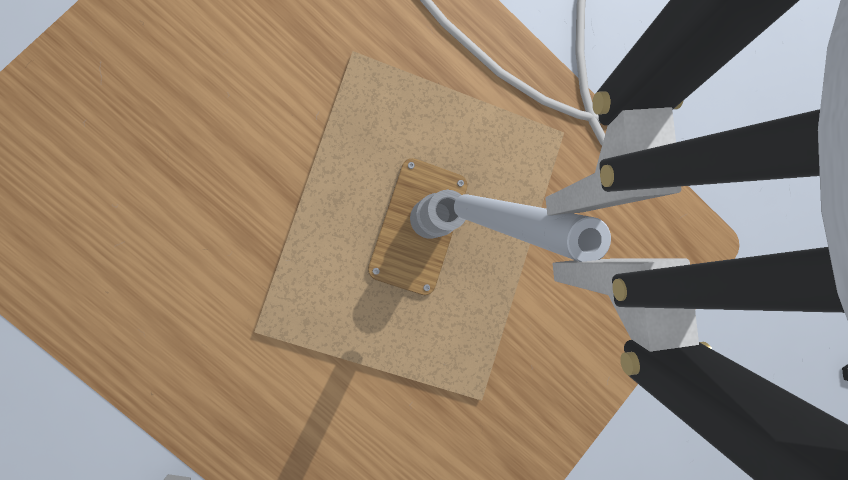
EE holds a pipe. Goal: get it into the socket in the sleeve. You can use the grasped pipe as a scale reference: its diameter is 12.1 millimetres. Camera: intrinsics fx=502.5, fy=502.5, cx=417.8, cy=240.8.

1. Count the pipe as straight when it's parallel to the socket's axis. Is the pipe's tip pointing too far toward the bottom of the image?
No
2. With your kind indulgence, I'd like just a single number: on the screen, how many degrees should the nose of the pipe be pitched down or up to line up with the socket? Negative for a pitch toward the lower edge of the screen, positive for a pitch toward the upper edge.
-10°
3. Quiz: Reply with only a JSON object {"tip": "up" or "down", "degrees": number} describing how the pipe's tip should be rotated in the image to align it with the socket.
{"tip": "down", "degrees": 10}
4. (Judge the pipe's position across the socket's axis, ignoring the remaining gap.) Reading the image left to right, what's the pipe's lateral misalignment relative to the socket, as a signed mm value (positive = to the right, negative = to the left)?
+3.8 mm
